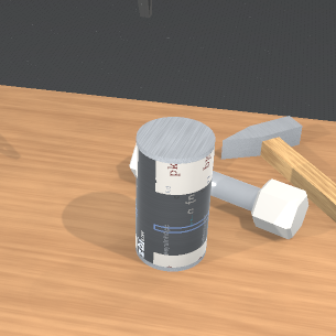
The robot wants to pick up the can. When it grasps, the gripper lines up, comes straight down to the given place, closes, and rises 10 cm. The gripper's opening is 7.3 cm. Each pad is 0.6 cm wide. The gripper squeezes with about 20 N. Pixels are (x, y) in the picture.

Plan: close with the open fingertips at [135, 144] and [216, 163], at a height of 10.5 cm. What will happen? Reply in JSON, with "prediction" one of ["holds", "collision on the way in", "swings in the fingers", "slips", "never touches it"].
{"prediction": "holds"}
